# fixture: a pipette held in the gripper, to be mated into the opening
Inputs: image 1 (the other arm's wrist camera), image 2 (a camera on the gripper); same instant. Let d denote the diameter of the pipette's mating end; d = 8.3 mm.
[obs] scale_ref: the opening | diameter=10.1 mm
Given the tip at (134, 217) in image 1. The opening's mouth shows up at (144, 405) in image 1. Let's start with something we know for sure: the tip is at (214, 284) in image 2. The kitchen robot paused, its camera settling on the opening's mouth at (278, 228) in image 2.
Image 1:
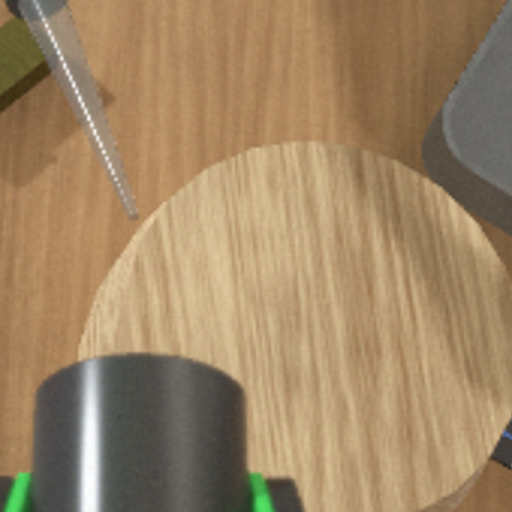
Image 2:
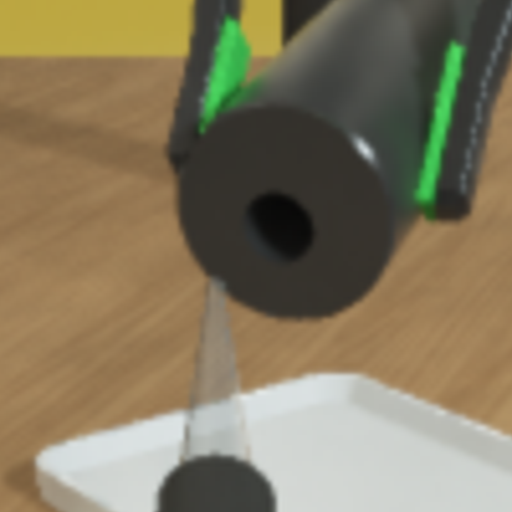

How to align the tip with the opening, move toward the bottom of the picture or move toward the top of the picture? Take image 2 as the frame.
down

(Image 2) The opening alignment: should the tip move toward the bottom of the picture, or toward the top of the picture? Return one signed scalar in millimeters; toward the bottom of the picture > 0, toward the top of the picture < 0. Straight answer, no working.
+5.0

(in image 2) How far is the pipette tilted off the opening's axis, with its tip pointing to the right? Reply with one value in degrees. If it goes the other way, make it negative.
-20

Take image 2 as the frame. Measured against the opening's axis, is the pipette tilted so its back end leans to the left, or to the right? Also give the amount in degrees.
20° right
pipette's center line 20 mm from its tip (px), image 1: (93, 119)
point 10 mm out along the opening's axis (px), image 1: (144, 345)
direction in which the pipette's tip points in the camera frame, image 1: [0.34, 0.88, -0.34]
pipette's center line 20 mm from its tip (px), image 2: (215, 365)
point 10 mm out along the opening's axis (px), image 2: (254, 257)
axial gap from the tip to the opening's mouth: 29.5 mm
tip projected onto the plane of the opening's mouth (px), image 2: (290, 194)
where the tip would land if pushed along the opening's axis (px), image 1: (133, 390)
